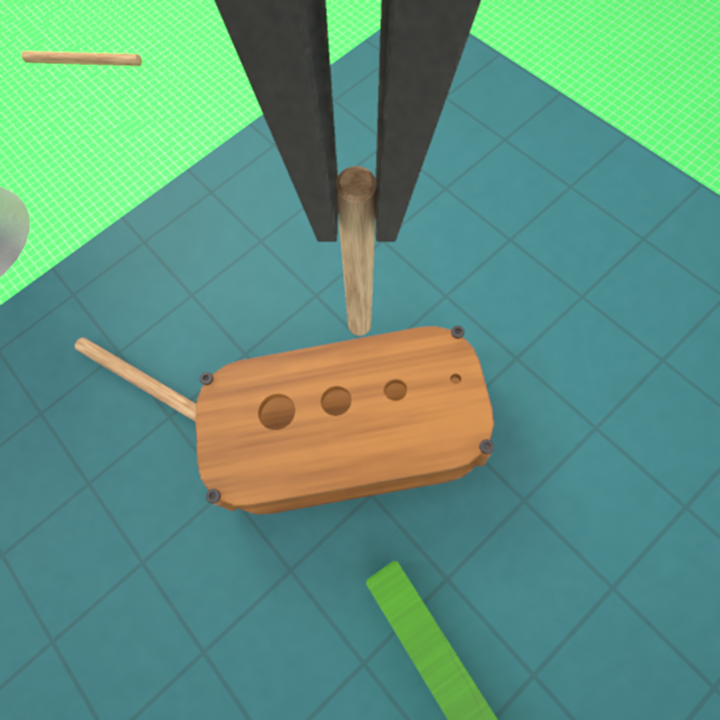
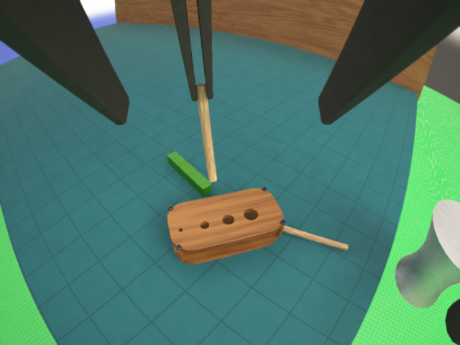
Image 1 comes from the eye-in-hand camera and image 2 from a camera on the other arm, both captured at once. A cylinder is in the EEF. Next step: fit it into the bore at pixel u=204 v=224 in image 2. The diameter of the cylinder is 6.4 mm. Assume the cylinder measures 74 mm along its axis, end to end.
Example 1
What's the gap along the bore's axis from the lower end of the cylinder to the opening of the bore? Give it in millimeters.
56.9 mm
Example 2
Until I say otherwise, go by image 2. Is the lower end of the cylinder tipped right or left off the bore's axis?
Right
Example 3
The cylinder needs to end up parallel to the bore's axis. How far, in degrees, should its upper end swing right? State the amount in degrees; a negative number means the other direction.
5
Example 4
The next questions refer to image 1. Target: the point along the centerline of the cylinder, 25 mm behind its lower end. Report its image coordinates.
(358, 293)
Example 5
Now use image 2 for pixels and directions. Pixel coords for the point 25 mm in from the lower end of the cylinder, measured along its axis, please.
(209, 151)
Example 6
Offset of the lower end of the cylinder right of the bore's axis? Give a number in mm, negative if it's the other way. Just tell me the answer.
8.3
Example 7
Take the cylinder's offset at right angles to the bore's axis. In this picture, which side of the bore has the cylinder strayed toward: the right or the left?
It has strayed toward the right.
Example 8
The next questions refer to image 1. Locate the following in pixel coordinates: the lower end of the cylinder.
(359, 325)
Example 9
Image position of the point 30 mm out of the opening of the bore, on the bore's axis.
(392, 360)
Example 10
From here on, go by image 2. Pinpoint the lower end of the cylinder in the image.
(212, 180)
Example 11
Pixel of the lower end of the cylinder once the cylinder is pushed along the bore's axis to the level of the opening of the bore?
(213, 224)
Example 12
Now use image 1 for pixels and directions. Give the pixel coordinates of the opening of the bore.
(395, 389)
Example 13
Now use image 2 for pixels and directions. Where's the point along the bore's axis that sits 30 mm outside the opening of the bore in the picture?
(203, 203)
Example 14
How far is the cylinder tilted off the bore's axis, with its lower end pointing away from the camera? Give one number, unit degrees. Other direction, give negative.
-8
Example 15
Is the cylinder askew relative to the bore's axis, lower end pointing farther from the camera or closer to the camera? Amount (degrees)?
8° closer
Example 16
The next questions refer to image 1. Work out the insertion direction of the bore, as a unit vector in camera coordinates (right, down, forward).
[0.09, 0.37, 0.92]
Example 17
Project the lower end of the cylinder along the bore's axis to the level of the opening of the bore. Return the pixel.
(373, 389)
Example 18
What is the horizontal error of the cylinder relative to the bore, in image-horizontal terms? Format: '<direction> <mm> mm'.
left 8.1 mm
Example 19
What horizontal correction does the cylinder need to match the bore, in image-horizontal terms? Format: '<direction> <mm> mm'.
right 8.1 mm
